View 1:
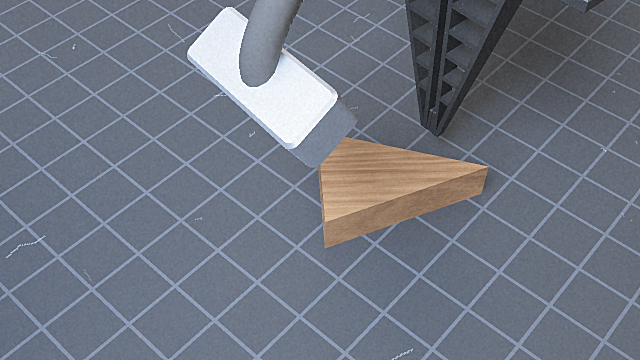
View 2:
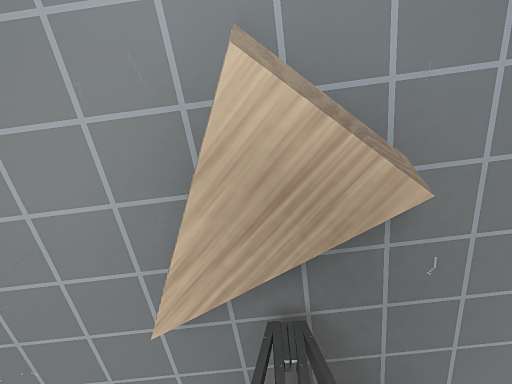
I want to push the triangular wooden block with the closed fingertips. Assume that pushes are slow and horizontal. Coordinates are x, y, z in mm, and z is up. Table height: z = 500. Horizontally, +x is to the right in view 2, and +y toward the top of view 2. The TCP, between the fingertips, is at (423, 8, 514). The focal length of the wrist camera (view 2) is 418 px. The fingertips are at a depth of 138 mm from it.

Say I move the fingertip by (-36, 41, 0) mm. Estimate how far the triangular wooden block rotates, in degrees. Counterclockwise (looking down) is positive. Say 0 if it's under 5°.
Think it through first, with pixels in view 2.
The push goes from (286, 326) to (164, 225).
In view 2, it goes mostly left.
The center of mass is at (263, 191). Projected to the push's height, it's at (263, 197).
The push's line passes below the center of mass.
Pushing left, below the center of mass, turns it clockwise.
Answer: -38

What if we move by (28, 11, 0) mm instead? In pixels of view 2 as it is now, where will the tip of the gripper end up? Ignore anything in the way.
(374, 302)
